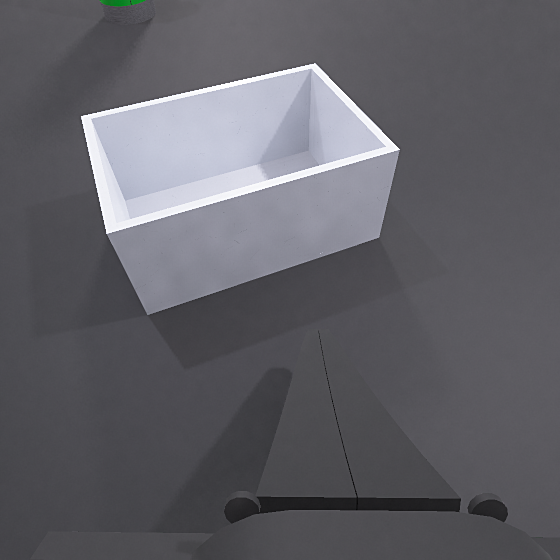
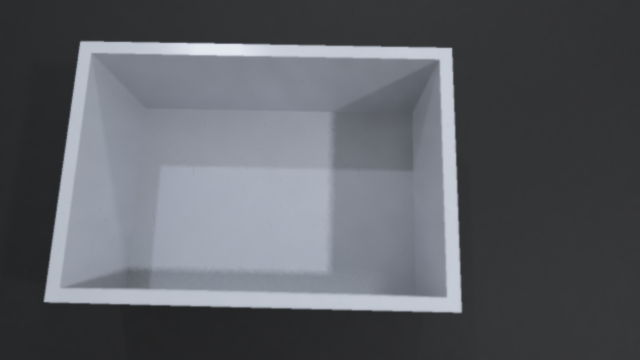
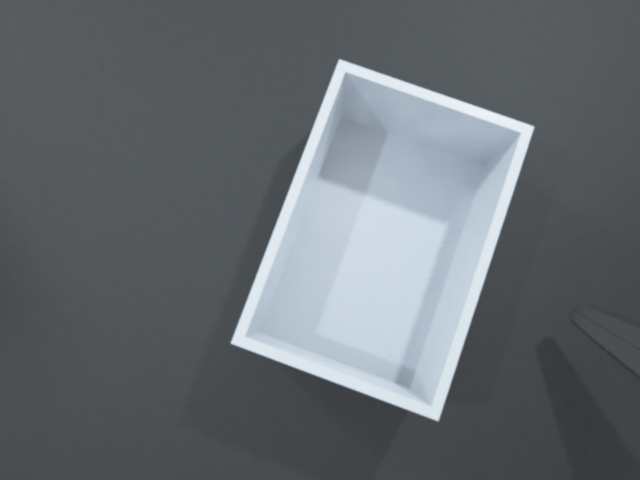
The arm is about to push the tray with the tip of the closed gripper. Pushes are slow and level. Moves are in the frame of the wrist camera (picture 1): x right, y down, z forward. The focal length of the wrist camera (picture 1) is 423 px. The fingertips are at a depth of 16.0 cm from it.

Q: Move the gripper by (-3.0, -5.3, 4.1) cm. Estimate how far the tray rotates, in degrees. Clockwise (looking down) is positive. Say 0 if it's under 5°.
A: 0

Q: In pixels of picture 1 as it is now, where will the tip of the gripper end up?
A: (247, 211)

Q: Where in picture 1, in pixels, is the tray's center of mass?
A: (238, 189)
